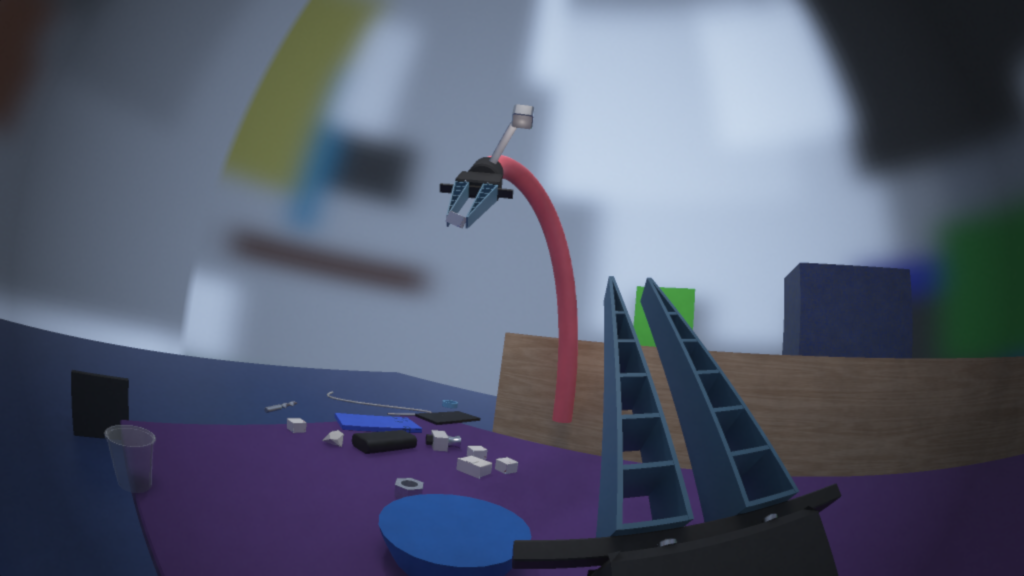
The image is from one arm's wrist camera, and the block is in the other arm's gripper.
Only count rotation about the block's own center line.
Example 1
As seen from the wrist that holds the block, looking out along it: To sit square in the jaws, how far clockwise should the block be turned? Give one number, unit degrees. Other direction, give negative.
18
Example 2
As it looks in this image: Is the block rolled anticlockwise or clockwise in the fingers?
clockwise
